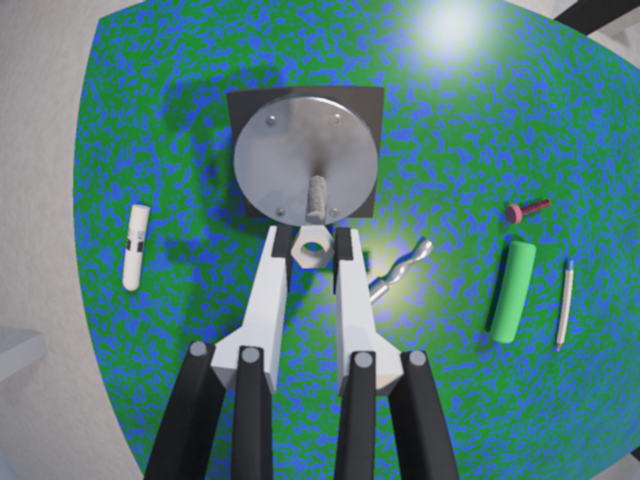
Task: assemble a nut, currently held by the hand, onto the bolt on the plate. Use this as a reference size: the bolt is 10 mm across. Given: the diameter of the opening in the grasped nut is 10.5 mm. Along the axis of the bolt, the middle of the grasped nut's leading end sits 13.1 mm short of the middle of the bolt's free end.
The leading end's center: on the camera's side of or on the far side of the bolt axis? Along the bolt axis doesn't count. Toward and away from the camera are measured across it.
Far side
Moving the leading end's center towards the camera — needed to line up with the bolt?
Yes
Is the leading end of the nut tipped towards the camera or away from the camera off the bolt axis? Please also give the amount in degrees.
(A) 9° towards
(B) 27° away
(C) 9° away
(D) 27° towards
C
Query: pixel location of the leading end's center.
(313, 241)
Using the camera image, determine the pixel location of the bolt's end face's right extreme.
(325, 221)
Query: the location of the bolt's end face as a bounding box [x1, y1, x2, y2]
[305, 212, 325, 228]
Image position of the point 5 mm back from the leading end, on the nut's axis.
(313, 247)
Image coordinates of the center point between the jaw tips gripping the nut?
(313, 245)
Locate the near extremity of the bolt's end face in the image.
(316, 212)
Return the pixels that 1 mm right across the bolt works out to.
2.1
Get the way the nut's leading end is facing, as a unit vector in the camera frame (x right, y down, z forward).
[0.06, -0.52, 0.85]
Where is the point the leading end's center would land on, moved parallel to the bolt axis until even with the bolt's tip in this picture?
(314, 223)
